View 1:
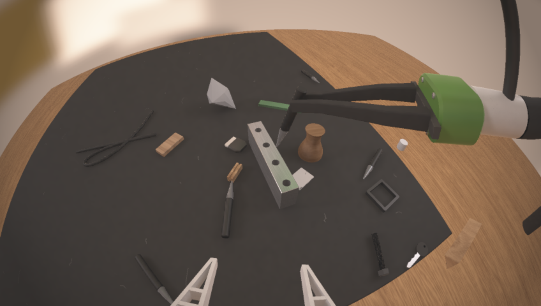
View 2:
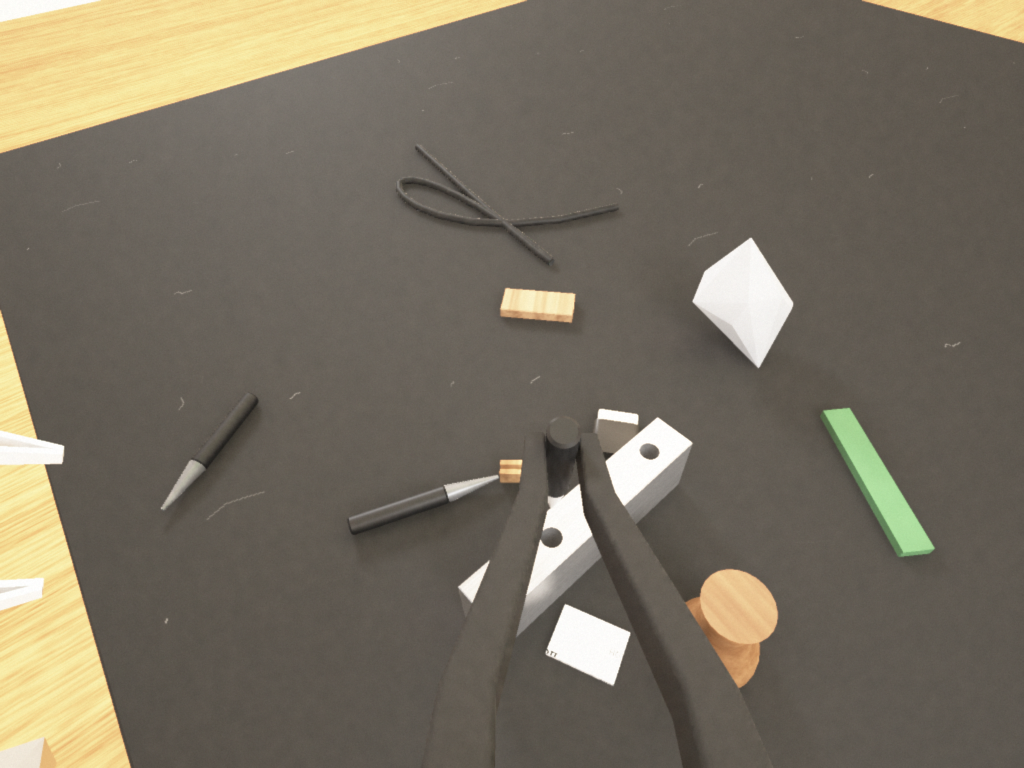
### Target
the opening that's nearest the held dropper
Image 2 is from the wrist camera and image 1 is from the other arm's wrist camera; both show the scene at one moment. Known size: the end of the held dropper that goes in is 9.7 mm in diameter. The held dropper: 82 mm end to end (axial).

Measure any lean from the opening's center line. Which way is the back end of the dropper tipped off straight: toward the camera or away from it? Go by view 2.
The back end is tipped toward the camera.
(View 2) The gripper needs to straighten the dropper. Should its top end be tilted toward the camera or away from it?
away
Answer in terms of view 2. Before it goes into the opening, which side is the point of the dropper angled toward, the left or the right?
It's angled toward the left.
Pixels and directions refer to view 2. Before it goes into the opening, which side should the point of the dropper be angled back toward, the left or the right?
It should be angled back toward the right.
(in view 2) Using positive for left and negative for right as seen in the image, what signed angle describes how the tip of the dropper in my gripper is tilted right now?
2°
